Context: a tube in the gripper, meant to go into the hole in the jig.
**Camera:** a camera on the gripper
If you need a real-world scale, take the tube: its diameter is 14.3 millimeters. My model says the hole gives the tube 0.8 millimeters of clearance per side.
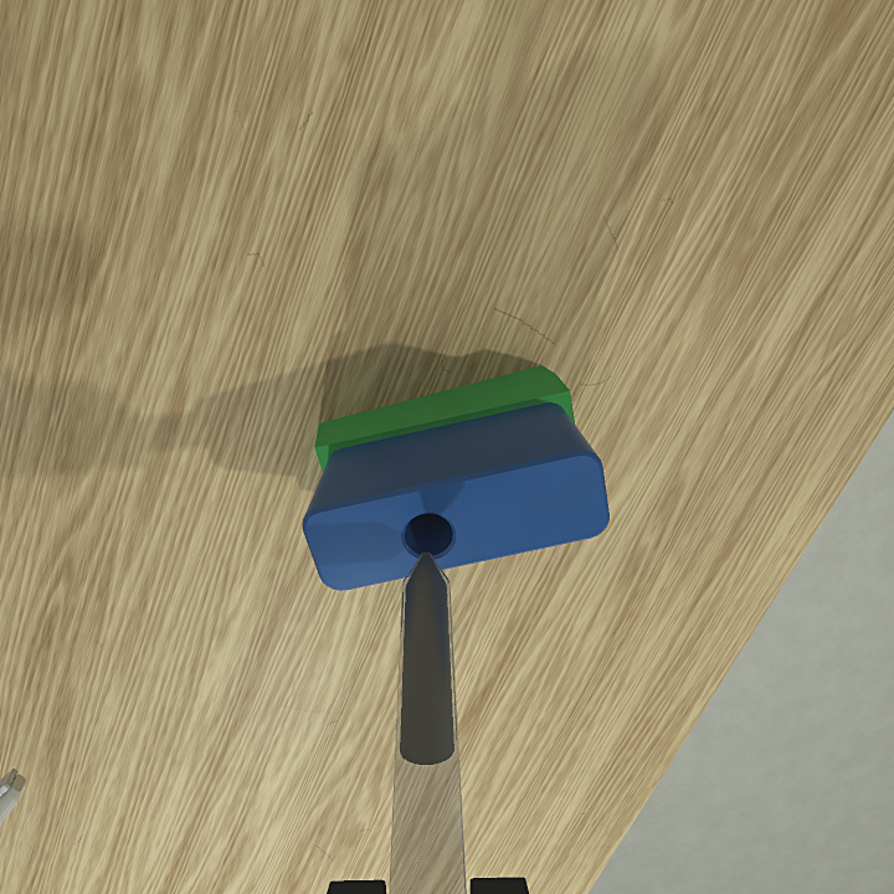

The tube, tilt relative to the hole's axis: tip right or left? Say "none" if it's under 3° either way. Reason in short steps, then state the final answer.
Tip at (426, 556)
50 mm back along its center line: (426, 699)
If it were straight, that would be at (425, 670)
The difference has a component of 1.5 px right
At about 4.21 px/mm, that's 1.5 / 4.21 = 0.4 mm
Its back end leans asin(0.4 / 50) = 0° that way
=> none
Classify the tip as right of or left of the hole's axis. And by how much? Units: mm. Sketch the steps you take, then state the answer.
Tip at (426, 556), hole at (428, 536)
Gap along the axis ≈ 7.9 mm
Pushed straight in, it lands at (426, 543)
Its miss has a component of 2.5 px left
Scale that way ≈ 3.08 px/mm
Offset = 2.5 / 3.08 = 0.8 mm
=> Left, 0.8 mm
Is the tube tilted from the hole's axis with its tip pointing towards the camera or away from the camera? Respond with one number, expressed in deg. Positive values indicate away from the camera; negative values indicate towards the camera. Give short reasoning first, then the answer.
Tip at (426, 556)
50 mm back along its center line: (426, 699)
If it were straight, that would be at (425, 670)
The difference has a component of 32.6 px away from the camera
At about 3.31 px/mm, that's 32.6 / 3.31 = 9.8 mm
Its back end leans asin(9.8 / 50) = 11° that way, so its tip points towards the camera
=> -11
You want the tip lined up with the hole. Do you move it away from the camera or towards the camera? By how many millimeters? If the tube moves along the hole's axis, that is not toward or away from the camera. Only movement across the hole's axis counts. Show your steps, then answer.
Tip at (426, 556), hole at (428, 536)
Gap along the axis ≈ 7.9 mm
Pushed straight in, it lands at (426, 543)
Its miss has a component of 6.7 px away from the camera
Scale that way ≈ 2.69 px/mm
Offset = 6.7 / 2.69 = 2.5 mm
=> Towards, 2.5 mm
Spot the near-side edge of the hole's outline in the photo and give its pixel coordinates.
(428, 514)
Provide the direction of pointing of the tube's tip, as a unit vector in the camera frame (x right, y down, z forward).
[-0.05, -0.54, 0.84]
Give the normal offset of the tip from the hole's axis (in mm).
2.6 mm
